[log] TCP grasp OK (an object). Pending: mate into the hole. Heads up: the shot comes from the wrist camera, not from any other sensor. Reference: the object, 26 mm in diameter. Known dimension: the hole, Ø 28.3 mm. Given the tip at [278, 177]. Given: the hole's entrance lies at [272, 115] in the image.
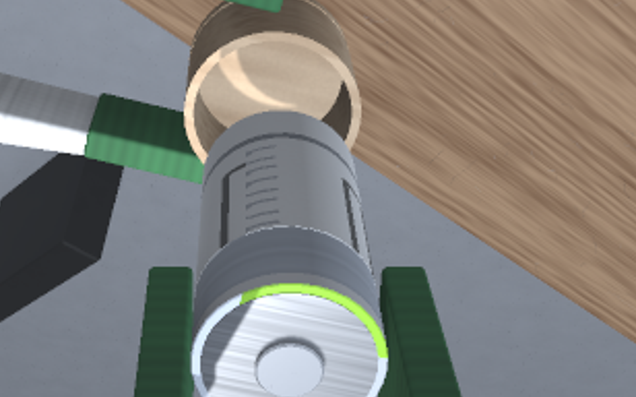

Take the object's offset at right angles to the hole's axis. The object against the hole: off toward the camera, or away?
away
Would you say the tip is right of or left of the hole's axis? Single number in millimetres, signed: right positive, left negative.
0.3
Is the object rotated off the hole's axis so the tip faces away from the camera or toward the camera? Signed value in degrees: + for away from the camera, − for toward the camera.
-1
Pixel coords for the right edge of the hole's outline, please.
[351, 109]
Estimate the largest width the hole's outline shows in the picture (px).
158
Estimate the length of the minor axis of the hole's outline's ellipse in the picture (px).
143
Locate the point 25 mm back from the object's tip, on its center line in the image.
[283, 259]
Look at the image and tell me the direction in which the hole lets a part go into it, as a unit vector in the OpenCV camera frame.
[0.00, -0.50, 0.87]
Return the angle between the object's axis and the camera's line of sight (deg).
30
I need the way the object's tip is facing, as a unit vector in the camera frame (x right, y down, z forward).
[0.01, -0.51, 0.86]
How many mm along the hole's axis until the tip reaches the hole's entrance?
12.1 mm
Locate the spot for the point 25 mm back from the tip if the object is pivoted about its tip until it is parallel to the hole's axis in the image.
[284, 257]
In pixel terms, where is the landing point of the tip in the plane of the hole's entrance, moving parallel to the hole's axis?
[276, 145]
